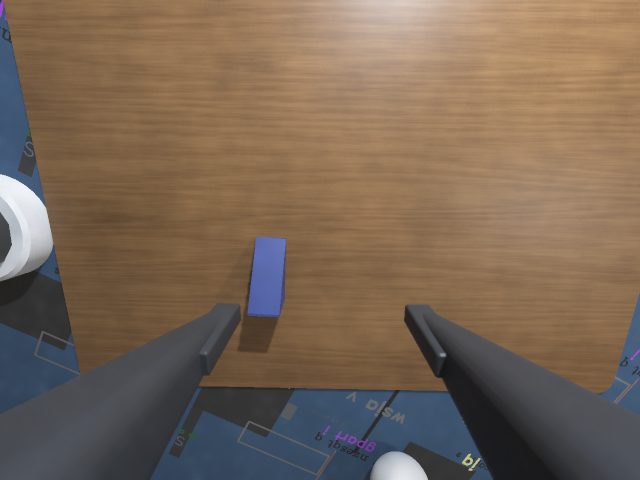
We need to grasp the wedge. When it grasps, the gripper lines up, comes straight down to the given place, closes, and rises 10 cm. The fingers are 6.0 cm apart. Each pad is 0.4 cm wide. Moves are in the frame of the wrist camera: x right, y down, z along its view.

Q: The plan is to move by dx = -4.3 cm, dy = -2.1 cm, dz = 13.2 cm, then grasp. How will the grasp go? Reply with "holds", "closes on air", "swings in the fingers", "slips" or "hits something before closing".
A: slips

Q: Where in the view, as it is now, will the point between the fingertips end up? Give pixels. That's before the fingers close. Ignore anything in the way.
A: (270, 246)

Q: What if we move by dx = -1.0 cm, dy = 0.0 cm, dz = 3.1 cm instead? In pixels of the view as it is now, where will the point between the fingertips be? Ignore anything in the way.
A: (299, 295)

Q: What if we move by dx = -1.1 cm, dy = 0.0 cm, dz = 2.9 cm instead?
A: (298, 296)
